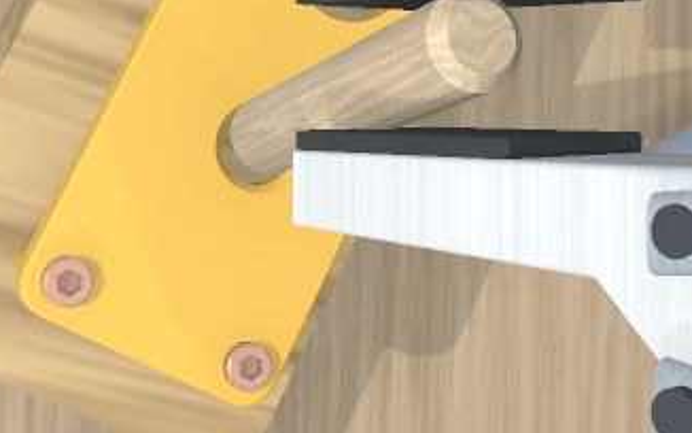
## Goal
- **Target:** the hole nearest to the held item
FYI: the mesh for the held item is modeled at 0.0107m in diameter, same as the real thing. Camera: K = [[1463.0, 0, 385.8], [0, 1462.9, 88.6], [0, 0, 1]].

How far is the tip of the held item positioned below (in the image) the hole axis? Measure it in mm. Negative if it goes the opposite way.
-1.4

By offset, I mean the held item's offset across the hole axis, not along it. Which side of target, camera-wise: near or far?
Near.

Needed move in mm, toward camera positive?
-0.9 mm

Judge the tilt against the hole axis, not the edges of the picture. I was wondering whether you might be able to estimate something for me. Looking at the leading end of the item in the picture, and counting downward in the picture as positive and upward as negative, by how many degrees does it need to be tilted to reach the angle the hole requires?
-11°

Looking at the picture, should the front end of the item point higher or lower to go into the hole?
higher
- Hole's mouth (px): (260, 146)
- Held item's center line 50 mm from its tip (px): (425, 62)
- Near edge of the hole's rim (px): (222, 142)
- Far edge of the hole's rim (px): (296, 149)
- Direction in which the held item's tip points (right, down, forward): [-0.41, 0.18, 0.89]
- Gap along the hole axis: 3.8 mm
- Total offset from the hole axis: 1.7 mm
